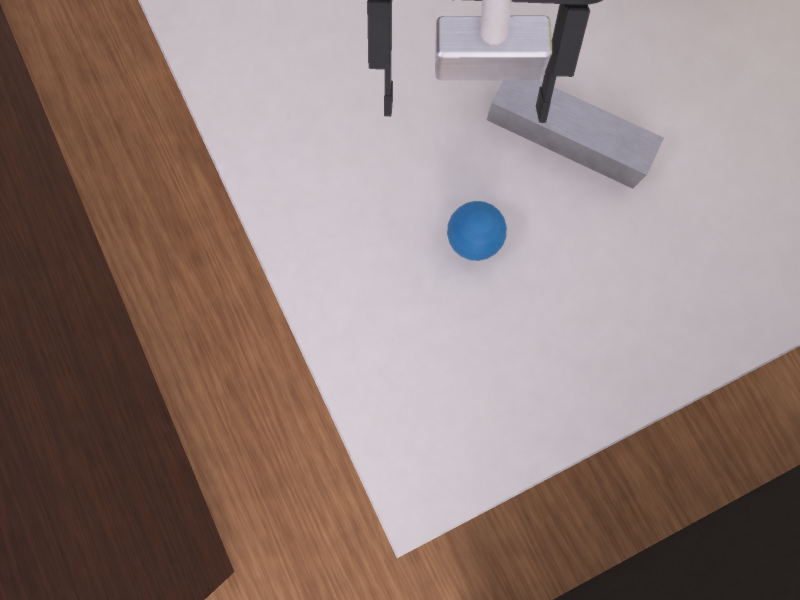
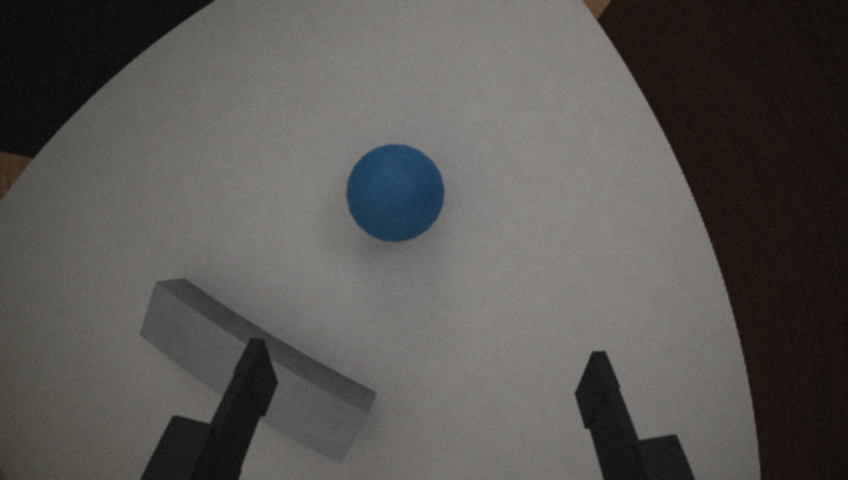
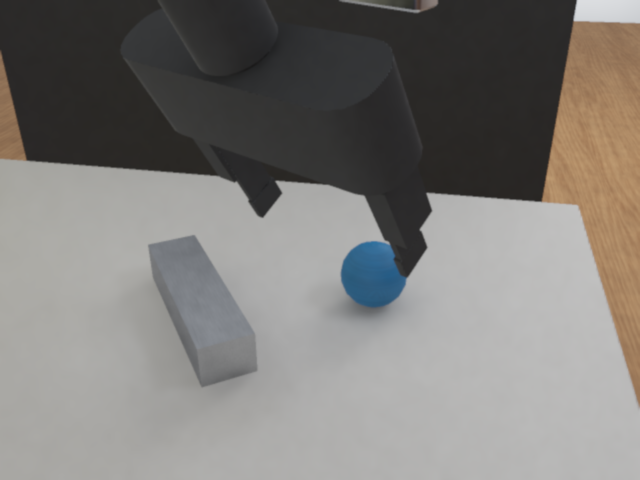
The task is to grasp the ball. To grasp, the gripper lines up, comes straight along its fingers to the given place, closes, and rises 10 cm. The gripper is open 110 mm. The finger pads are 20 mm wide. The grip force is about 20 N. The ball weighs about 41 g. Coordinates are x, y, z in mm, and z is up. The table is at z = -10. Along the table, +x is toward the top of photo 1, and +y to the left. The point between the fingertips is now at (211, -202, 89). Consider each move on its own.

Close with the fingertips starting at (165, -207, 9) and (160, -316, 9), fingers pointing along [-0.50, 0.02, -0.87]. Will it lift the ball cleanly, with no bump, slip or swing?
No.

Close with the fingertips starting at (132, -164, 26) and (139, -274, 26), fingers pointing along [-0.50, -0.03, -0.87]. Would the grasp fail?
No

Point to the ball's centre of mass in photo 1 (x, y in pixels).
(476, 231)

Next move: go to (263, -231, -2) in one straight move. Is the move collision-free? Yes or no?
No

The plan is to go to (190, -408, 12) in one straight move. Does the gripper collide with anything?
Yes

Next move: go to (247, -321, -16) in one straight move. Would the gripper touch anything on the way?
Yes.

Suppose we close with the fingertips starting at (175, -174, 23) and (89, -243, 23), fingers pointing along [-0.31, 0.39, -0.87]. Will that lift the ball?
Yes.

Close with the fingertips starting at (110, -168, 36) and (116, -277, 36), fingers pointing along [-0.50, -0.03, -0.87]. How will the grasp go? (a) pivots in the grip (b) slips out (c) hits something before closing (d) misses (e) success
b

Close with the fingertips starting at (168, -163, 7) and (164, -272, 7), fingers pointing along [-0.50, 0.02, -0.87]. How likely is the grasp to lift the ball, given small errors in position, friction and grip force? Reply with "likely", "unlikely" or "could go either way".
unlikely

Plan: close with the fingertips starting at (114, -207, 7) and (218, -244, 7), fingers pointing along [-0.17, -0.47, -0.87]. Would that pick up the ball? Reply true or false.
true

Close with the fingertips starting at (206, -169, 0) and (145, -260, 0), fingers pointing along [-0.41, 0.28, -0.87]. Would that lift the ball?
No.

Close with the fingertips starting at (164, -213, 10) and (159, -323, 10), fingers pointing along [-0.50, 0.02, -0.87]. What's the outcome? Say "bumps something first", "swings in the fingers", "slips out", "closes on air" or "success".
bumps something first

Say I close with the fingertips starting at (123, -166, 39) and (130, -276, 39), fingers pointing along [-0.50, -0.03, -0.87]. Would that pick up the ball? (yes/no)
no

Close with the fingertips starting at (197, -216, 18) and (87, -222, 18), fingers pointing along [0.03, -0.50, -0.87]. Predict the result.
It's held firmly, and lifts cleanly.
